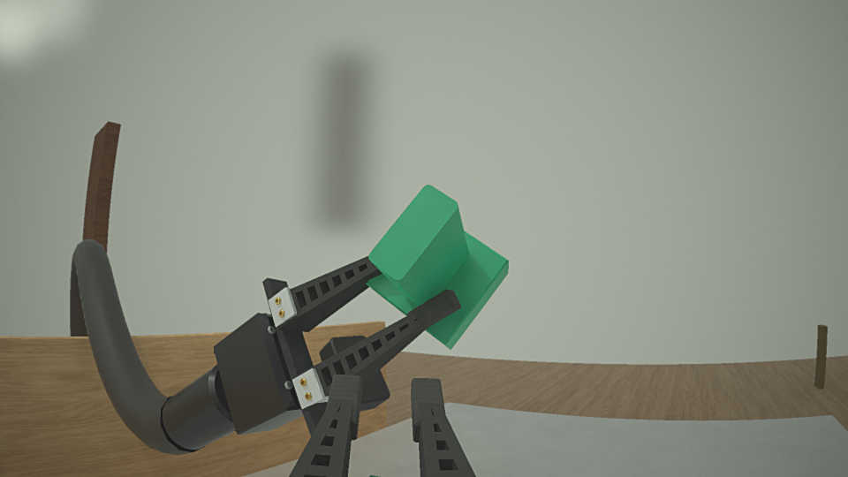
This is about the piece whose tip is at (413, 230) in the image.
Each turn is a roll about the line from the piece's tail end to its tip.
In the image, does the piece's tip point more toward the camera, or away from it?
toward

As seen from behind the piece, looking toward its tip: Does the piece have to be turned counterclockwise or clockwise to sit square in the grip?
counterclockwise

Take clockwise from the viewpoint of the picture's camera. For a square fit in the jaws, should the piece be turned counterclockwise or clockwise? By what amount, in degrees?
28° clockwise

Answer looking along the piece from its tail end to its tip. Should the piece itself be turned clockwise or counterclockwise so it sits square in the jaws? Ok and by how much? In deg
28° counterclockwise
